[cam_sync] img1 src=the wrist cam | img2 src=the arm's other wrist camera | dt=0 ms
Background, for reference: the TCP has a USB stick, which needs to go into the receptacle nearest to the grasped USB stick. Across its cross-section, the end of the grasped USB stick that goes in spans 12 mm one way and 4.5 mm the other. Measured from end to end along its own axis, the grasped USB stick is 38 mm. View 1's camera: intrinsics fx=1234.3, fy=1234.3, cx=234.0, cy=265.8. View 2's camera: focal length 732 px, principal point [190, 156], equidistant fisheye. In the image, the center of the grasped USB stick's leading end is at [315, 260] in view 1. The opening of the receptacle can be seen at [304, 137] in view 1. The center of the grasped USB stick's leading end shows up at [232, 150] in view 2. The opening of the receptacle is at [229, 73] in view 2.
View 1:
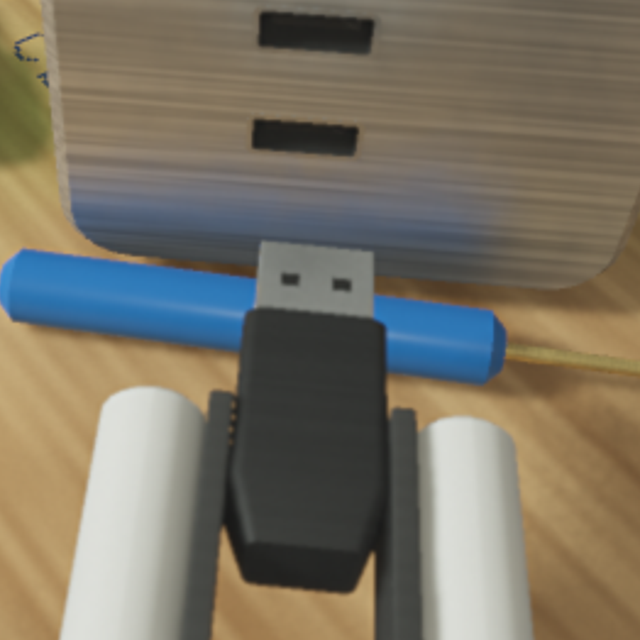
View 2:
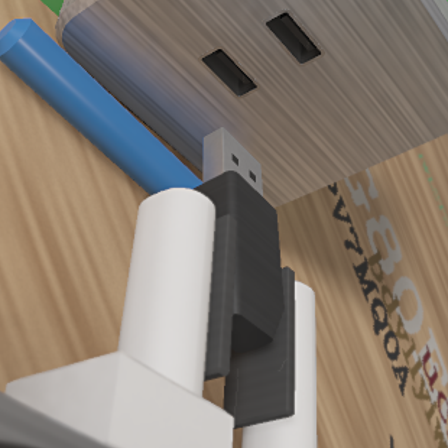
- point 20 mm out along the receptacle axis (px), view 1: [297, 263]
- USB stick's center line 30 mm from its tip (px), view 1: [305, 488]
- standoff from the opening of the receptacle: 19.5 mm
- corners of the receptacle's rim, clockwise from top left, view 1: [253, 117], [359, 126], [355, 157], [251, 149]
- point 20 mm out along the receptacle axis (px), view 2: [225, 147]
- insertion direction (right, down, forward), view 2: [0.08, -0.74, 0.67]
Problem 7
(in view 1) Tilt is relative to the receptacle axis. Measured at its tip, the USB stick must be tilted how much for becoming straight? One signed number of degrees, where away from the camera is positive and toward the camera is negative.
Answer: -5°
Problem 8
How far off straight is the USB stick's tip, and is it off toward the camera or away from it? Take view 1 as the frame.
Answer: 5°, away from the camera
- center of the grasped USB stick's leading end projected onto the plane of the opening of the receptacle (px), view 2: [236, 78]
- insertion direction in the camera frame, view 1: [0.08, -0.74, 0.67]
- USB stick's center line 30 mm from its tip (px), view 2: [237, 288]
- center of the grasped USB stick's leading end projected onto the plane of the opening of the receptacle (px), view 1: [320, 138]
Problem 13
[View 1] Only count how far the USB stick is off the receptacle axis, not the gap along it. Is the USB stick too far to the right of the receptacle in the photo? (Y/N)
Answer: Y
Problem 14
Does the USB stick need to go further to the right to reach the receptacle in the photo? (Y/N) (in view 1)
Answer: N
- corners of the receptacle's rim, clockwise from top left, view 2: [200, 59], [220, 47], [258, 86], [238, 97]
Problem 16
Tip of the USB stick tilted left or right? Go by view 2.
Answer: Left
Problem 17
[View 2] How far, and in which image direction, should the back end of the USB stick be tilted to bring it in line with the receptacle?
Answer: 3° to the left
